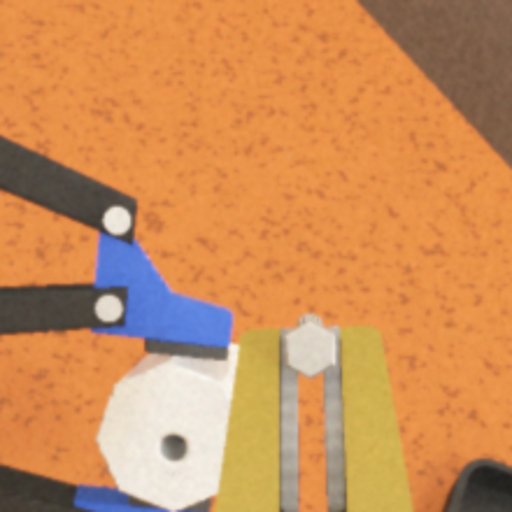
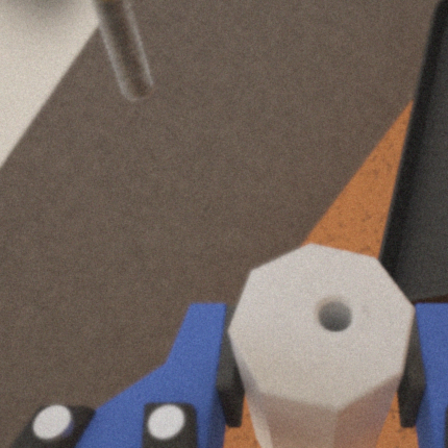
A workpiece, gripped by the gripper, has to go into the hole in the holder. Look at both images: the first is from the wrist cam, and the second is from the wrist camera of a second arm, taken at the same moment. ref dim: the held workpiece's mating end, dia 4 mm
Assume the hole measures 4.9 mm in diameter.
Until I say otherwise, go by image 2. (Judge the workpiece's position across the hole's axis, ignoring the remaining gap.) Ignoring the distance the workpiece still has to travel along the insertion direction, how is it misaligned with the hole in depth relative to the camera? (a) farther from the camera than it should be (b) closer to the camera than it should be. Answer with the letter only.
a
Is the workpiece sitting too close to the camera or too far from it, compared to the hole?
Too far
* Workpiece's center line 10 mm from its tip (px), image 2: [116, 20]
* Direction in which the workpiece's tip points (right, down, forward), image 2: [-0.02, 0.56, 0.83]
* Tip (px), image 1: [309, 327]
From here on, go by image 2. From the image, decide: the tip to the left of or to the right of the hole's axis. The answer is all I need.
Left
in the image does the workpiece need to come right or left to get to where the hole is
right
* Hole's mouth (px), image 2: [335, 314]
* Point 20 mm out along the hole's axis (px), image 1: [158, 475]
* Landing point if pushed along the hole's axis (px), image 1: [309, 313]
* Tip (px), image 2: [138, 91]
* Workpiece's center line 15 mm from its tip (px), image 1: [309, 338]
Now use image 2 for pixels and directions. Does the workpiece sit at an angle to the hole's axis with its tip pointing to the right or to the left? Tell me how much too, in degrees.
0.0°
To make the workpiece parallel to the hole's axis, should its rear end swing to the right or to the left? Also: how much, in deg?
0.0°
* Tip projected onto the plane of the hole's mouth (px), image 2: [172, 200]
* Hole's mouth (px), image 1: [173, 448]
